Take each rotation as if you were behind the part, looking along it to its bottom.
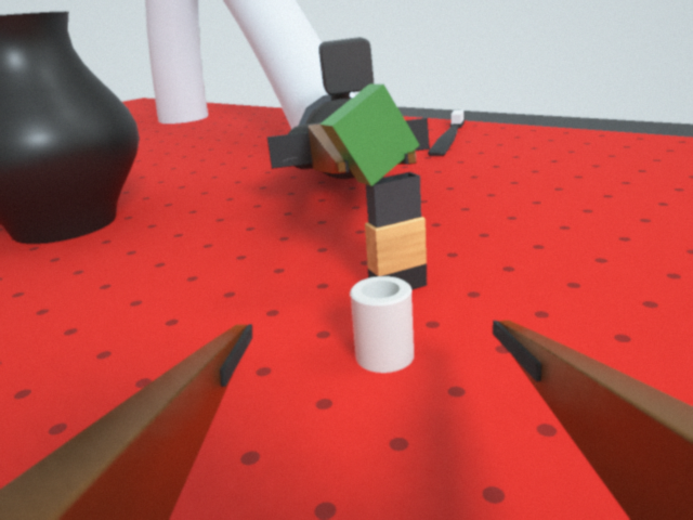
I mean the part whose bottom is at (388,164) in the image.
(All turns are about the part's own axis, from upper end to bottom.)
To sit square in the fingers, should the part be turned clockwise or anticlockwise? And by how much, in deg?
clockwise, 22°

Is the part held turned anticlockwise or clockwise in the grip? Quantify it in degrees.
anticlockwise, 22°
